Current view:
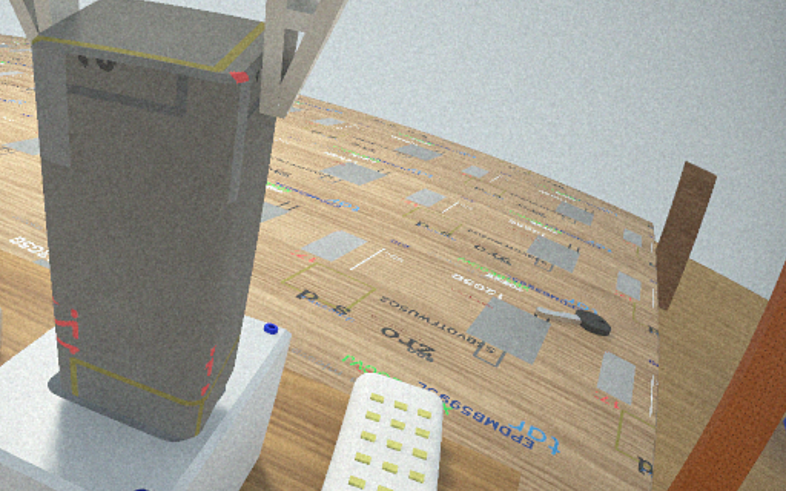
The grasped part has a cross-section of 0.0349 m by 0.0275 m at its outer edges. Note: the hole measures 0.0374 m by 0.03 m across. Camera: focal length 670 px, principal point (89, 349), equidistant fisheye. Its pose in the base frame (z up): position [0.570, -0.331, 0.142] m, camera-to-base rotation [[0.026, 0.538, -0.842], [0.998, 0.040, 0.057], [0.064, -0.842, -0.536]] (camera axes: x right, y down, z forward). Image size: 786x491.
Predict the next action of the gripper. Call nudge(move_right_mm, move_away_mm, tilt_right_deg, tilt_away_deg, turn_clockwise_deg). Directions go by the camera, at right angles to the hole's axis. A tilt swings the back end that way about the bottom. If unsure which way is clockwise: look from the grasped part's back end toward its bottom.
nudge(-2.1, 2.6, 3, 15, 3)

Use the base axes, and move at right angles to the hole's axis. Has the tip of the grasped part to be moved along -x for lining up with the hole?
yes

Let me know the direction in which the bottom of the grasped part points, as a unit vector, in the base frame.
[-0.25, 0.10, -0.96]

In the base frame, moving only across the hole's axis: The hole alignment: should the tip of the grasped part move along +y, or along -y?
-y

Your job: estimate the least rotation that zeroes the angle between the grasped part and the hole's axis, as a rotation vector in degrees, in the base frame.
[-6, -14, 0]

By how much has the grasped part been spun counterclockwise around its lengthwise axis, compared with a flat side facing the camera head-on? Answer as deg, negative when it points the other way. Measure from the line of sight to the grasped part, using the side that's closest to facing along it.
-23

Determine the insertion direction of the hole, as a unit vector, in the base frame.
[0.00, 0.00, -1.00]
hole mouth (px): (138, 385)
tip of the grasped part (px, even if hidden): (148, 375)
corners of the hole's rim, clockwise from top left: (38, 388), (102, 335), (232, 382), (182, 448)
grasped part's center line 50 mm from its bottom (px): (157, 194)
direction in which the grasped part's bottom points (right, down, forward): [0.03, 0.68, 0.73]
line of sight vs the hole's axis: 55 degrees
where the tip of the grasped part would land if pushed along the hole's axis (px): (146, 393)
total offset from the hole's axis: 3.4 mm
